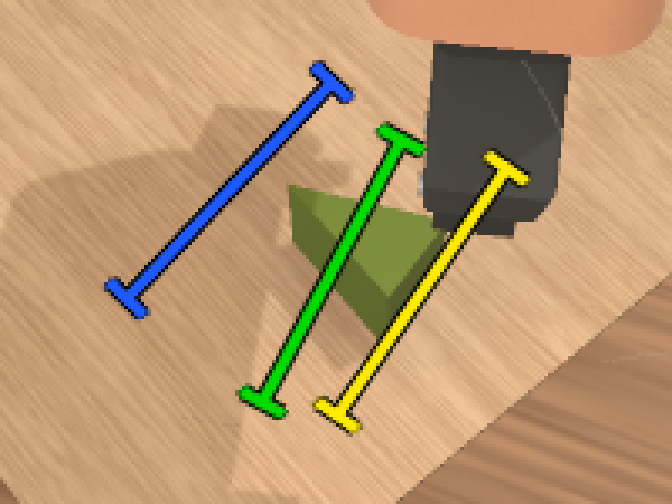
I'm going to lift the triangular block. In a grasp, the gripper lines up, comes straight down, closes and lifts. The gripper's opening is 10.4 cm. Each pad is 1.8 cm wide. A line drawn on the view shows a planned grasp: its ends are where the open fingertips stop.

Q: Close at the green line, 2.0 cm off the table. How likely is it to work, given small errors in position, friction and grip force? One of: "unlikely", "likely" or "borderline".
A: likely
